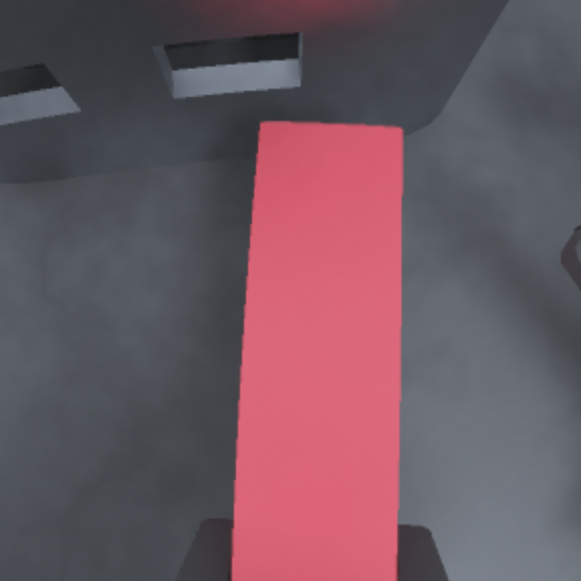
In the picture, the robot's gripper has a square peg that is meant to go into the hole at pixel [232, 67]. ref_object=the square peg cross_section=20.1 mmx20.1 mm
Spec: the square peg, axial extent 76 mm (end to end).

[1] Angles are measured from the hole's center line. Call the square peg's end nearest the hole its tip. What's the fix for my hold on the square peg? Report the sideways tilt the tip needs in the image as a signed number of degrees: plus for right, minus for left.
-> -7.4°
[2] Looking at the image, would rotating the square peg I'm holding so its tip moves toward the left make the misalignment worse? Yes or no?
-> No
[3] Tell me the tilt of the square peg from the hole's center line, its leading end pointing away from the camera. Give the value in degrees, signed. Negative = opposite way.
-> 13.3
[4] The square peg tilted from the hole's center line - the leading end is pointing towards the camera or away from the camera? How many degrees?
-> away, 13.3 degrees
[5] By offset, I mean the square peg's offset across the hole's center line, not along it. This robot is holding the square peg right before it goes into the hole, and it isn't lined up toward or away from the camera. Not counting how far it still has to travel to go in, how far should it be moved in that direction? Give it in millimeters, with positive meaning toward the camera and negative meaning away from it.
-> +8.7 mm
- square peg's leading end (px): (329, 154)
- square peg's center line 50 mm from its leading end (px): (317, 482)
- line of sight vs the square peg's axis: 60.2 degrees
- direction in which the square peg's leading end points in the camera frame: [0.03, -0.98, 0.18]
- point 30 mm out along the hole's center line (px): (245, 265)
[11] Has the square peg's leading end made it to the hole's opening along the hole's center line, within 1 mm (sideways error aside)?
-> no
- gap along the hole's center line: 12.3 mm
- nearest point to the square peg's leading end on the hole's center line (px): (236, 145)
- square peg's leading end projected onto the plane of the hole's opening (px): (323, 81)
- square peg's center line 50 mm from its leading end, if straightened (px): (358, 478)
